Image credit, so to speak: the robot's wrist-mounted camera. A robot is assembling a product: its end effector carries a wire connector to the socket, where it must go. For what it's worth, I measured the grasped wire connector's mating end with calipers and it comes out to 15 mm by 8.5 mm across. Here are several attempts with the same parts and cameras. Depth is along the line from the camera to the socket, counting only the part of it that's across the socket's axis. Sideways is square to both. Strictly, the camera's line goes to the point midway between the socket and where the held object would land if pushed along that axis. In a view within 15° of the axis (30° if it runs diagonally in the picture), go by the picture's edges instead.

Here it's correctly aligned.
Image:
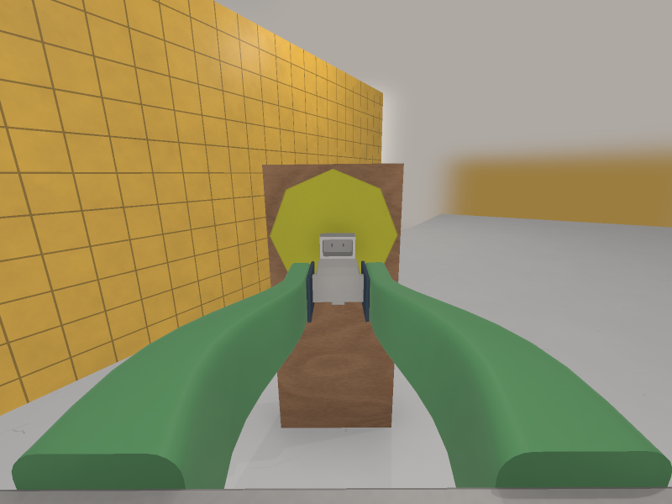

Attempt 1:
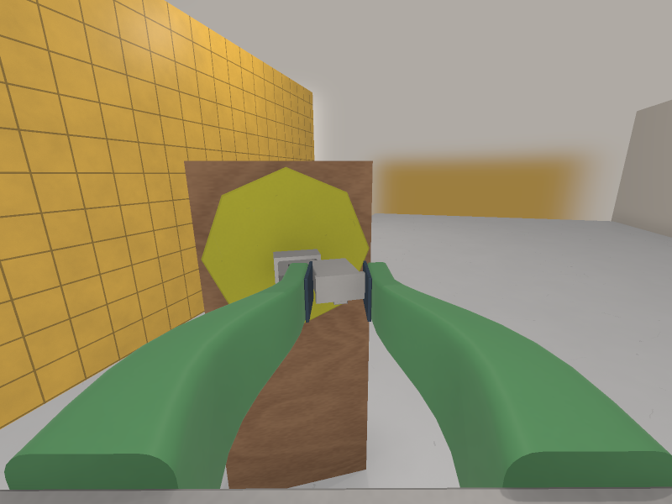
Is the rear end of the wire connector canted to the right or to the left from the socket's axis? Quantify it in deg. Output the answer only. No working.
1 degree right
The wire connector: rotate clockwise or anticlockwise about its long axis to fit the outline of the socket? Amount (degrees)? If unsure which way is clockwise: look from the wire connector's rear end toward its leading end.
0 degrees
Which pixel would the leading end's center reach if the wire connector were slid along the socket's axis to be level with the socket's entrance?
(327, 269)
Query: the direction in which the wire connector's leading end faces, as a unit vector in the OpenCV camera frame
[-0.22, -0.23, 0.95]
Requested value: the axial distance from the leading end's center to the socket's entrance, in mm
0.6

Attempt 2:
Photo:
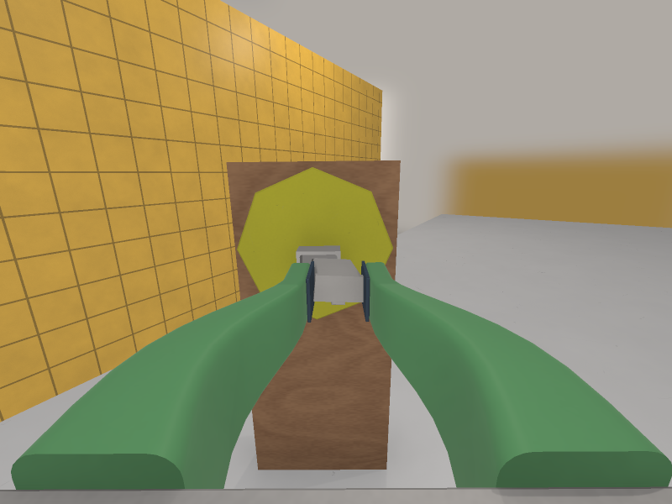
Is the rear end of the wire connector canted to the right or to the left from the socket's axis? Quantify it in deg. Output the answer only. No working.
8 degrees right
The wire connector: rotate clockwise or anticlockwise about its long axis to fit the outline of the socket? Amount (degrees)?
6 degrees anticlockwise
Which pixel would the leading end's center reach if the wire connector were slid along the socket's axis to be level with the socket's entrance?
(331, 265)
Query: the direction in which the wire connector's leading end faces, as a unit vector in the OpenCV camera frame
[-0.14, -0.26, 0.96]
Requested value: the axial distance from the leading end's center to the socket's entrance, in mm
4.9

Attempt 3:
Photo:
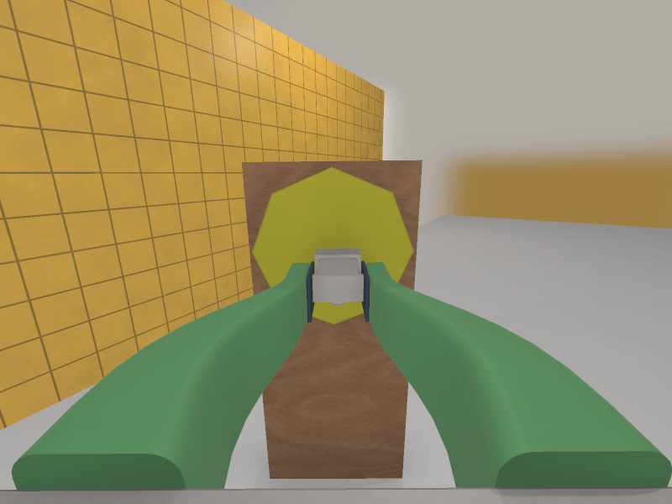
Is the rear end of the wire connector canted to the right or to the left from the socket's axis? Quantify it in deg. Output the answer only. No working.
0 degrees
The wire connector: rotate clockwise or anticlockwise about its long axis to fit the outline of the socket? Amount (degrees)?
0 degrees
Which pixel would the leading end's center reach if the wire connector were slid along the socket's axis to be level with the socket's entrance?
(337, 268)
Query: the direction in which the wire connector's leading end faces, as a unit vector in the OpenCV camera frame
[0.01, -0.25, 0.97]
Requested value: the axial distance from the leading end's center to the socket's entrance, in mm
0.2

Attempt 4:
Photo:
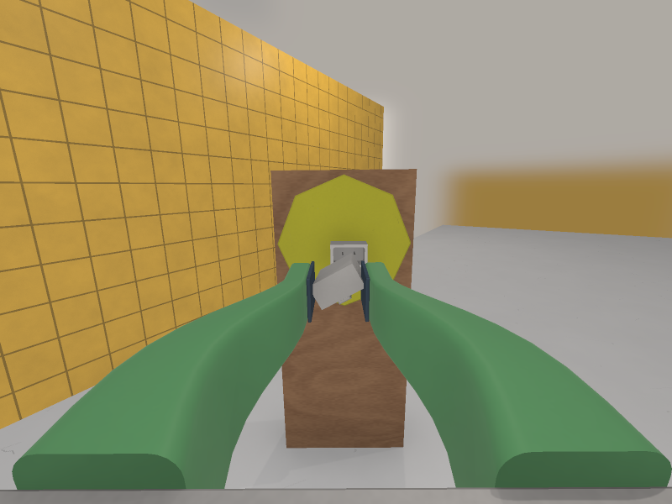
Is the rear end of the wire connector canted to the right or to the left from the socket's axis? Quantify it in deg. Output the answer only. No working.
4 degrees left
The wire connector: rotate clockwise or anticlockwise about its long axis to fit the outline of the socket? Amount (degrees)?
29 degrees clockwise
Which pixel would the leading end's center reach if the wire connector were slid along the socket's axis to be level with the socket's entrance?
(340, 255)
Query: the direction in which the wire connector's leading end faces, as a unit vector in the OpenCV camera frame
[0.08, -0.19, 0.98]
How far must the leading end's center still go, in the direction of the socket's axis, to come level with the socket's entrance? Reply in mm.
Can't tell exactly when looking along the axis: roughly 20 to 35 mm. A side view would settle it.

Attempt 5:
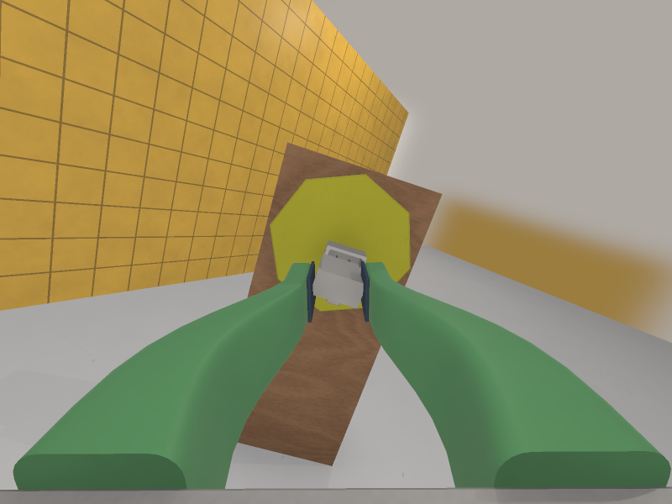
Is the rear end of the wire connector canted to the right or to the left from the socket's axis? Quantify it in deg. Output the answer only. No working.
0 degrees
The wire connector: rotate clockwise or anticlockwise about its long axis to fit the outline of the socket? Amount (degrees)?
1 degree anticlockwise
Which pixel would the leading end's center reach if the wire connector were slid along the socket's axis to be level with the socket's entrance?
(337, 260)
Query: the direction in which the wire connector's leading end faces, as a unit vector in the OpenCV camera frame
[0.00, -0.26, 0.97]
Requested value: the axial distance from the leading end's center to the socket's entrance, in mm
12.2

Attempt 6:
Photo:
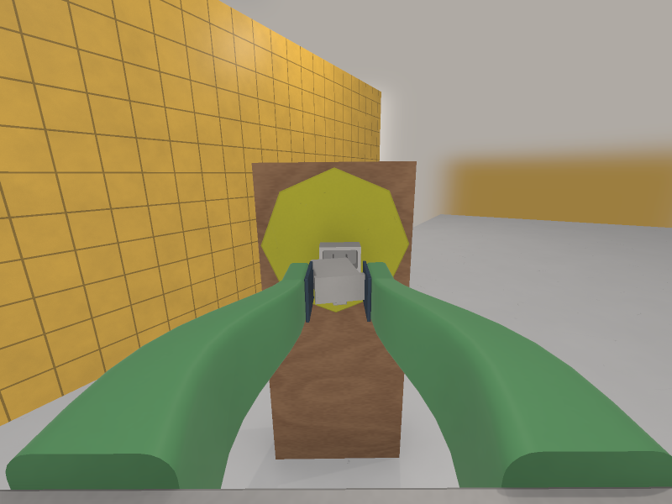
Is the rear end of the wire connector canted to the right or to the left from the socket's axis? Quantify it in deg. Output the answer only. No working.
11 degrees right
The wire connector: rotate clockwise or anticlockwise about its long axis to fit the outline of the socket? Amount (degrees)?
0 degrees
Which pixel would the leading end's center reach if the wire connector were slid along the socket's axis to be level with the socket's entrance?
(329, 260)
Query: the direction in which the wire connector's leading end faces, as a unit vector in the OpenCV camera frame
[-0.19, -0.26, 0.95]
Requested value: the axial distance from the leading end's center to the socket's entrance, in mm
12.2

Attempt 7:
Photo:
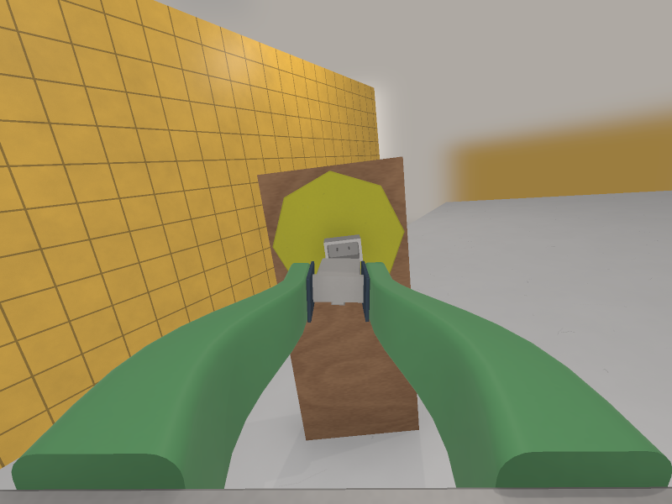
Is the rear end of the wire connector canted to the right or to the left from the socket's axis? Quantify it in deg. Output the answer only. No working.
3 degrees left
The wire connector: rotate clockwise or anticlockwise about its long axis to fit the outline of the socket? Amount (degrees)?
6 degrees anticlockwise
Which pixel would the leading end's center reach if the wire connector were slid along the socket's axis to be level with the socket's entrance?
(340, 250)
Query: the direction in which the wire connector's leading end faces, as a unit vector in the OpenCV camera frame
[0.06, -0.27, 0.96]
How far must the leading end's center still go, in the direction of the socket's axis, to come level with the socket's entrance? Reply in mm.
Can't tell exactly when looking along the axis: roughly 21 to 36 mm. A side view would settle it.
